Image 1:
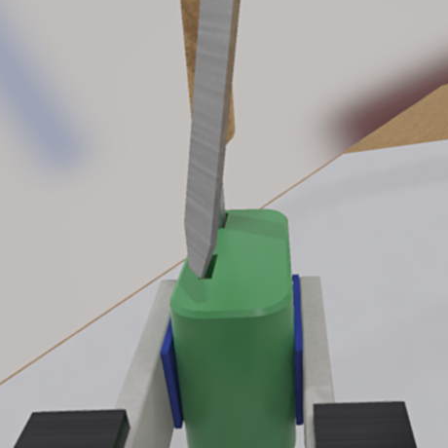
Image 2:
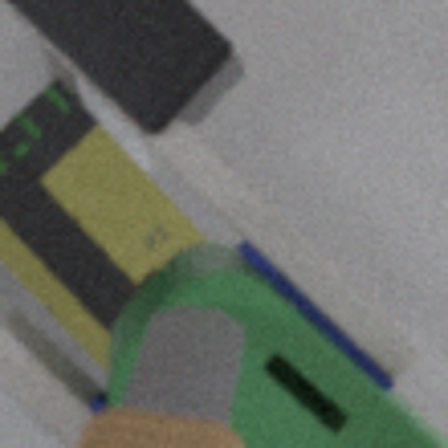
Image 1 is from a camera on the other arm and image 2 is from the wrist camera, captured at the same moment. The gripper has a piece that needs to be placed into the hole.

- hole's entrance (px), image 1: (208, 266)
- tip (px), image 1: (196, 272)
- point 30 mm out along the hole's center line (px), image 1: (196, 133)
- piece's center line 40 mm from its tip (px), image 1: (215, 50)
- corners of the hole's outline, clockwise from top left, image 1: (205, 254), (218, 254), (211, 278), (198, 279)
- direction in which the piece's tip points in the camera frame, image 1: [-0.14, 0.93, 0.33]
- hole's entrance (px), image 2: (305, 393)
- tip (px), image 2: (202, 309)
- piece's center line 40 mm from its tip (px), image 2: (175, 411)
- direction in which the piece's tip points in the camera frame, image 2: [0.04, -0.27, 0.96]
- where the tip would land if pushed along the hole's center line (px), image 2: (200, 302)
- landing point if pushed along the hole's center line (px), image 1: (199, 305)
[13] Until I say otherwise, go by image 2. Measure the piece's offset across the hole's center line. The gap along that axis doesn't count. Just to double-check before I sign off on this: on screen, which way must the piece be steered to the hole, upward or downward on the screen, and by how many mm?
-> Downward, 11.2 mm
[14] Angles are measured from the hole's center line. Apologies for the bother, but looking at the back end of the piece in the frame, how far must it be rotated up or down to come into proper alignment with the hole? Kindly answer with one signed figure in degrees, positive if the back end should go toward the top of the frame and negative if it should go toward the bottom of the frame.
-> +7°
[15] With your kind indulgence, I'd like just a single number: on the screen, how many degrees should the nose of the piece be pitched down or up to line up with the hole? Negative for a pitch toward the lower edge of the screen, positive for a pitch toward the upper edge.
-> -7°
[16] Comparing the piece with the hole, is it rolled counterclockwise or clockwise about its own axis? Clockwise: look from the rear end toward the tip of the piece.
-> counterclockwise
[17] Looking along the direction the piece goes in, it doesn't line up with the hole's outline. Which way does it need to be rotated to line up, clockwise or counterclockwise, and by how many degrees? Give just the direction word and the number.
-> clockwise 35
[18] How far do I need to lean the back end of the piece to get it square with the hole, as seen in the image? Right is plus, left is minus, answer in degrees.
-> 6°
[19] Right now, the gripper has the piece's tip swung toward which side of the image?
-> Right
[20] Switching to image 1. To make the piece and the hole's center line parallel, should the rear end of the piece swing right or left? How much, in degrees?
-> left, 9°
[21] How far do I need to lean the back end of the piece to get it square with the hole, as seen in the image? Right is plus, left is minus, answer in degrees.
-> -9°
